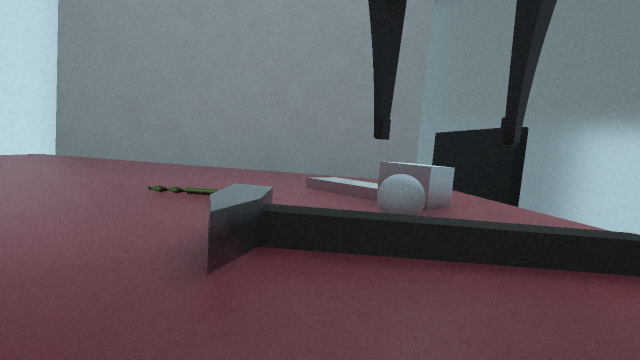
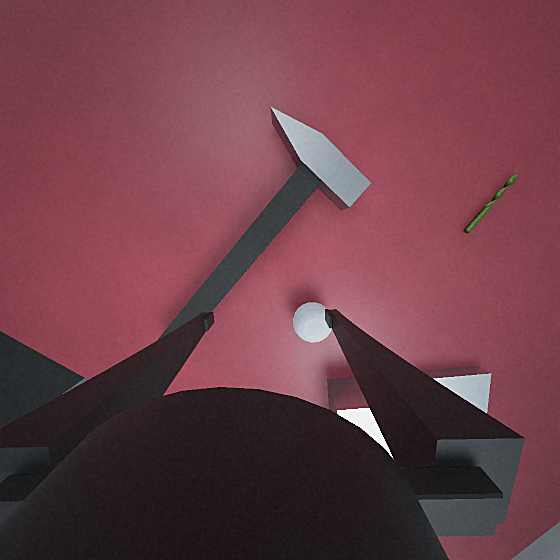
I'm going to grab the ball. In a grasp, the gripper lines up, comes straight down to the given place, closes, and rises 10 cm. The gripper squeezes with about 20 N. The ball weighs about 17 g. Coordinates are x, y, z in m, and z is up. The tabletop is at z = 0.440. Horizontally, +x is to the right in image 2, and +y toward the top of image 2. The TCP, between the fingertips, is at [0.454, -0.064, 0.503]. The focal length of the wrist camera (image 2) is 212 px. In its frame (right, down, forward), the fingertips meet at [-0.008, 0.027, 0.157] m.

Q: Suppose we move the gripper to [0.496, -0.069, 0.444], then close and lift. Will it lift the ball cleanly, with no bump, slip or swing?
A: No.

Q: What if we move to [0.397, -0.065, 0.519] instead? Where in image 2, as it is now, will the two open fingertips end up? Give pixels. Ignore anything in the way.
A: [121, 326] and [243, 323]

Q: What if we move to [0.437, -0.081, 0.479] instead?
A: [204, 325] and [298, 322]
